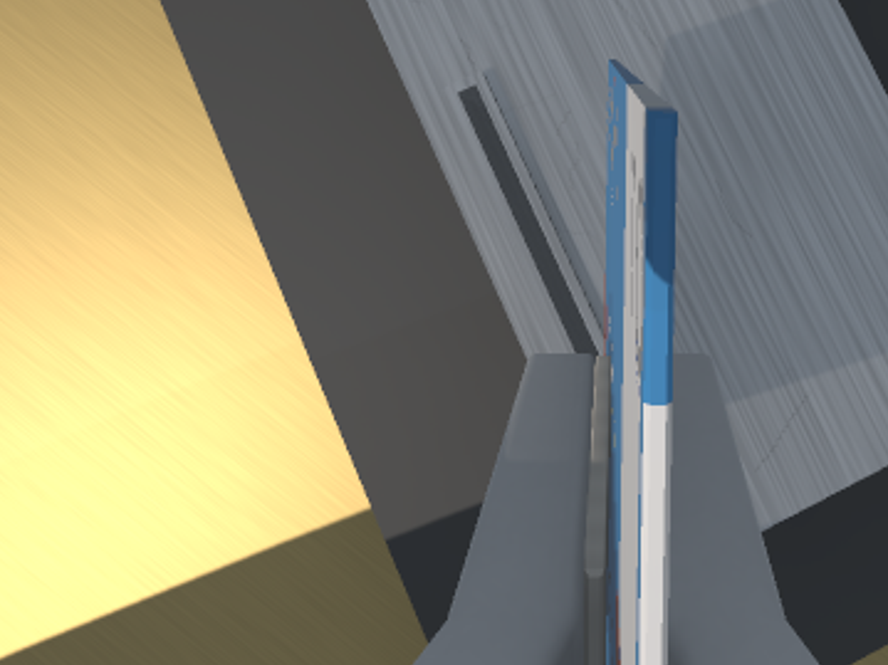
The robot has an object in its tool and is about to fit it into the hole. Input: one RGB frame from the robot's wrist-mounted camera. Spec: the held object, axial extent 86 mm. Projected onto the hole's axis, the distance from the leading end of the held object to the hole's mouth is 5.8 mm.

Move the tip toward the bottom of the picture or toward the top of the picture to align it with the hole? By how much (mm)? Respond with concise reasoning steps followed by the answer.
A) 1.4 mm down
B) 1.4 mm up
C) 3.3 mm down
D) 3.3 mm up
Tip at [608, 258], hole at [547, 265]
Gap along the axis ≈ 5.8 mm
Pushed straight in, it lands at [609, 255]
Its miss has a component of 10.3 px toward the top of the picture
Scale that way ≈ 7.19 px/mm
Offset = 10.3 / 7.19 = 1.4 mm
=> A
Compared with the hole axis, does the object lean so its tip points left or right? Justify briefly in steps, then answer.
Tip at [608, 258]
50 mm back along its center line: [618, 430]
If it were straight, that would be at [598, 311]
The difference has a component of 21.1 px right
At about 13.29 px/mm, that's 21.1 / 13.29 = 1.6 mm
Its tail end leans asin(1.6 / 50) = 2° that way, so its tip points left
=> Left
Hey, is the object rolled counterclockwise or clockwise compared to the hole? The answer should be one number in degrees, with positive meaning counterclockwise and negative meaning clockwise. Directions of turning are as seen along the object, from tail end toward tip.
-26
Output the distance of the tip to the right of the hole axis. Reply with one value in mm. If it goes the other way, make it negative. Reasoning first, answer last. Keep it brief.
Tip at [608, 258], hole at [547, 265]
Gap along the axis ≈ 5.8 mm
Pushed straight in, it lands at [609, 255]
Its miss has a component of 62.0 px right
Scale that way ≈ 7.07 px/mm
Offset = 62.0 / 7.07 = 8.8 mm
=> 8.8
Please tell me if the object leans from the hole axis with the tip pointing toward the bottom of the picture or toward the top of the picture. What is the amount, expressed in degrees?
Up, 10°
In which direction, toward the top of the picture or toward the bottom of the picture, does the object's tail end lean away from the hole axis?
Down
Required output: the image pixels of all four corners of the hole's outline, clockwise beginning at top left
[457, 92], [475, 84], [641, 447], [622, 457]
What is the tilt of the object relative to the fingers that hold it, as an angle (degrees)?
16°
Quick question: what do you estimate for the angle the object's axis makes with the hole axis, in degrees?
10°
